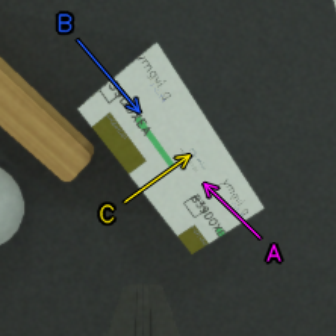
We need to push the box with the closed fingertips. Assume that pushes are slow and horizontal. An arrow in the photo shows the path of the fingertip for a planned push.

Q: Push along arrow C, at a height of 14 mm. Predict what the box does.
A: It slides, and turns counterclockwise by about 35° (seen from above).
